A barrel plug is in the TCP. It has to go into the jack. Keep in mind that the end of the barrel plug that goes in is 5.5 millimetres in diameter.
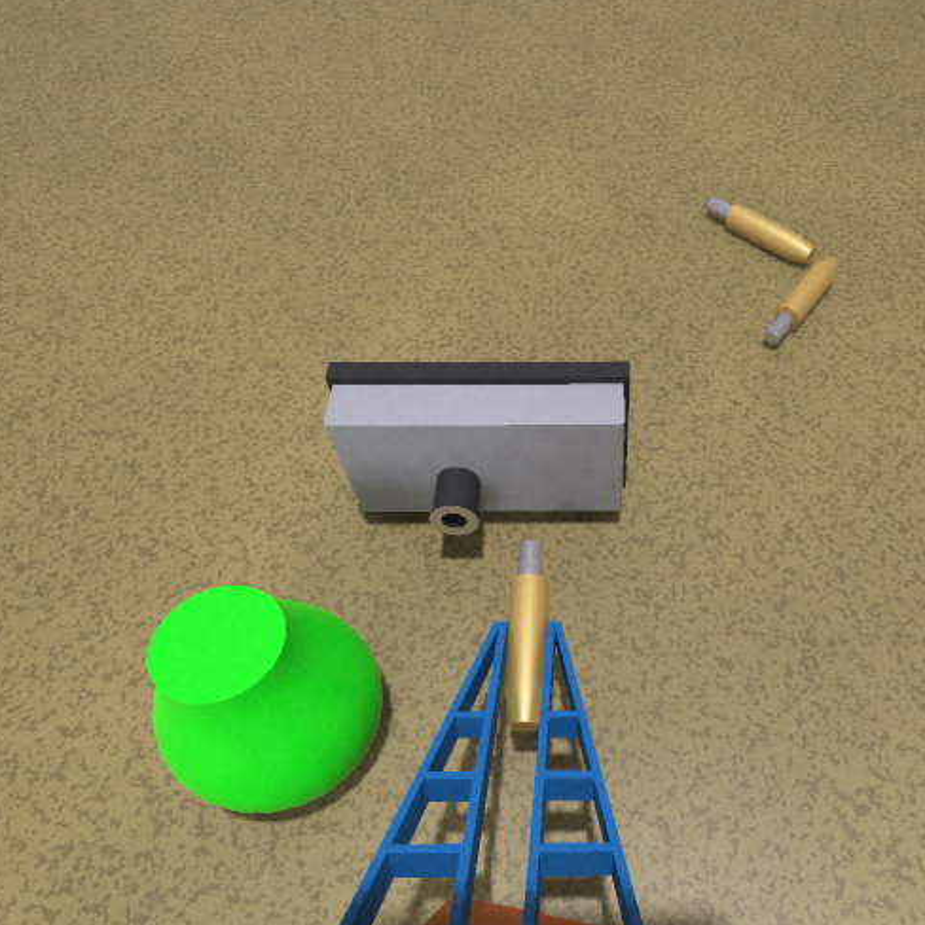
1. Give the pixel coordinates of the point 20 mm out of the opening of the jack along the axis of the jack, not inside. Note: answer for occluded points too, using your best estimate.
[445, 593]

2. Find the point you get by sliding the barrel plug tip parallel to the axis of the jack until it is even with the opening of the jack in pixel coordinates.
[532, 520]

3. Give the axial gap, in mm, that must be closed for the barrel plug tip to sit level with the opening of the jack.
6.7 mm

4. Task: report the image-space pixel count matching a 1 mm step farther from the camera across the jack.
2.5

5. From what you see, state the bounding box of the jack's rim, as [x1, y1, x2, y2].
[441, 513, 467, 528]

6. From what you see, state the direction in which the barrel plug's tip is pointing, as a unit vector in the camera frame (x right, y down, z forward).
[-0.03, -0.83, 0.55]

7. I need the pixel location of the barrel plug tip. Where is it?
[530, 544]

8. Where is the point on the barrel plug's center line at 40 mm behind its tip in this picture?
[525, 705]

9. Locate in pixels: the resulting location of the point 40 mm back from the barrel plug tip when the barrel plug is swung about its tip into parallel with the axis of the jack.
[522, 706]

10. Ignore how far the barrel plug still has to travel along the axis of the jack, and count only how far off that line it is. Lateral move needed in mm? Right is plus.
-18.1 mm

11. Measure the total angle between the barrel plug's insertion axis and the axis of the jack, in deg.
1°
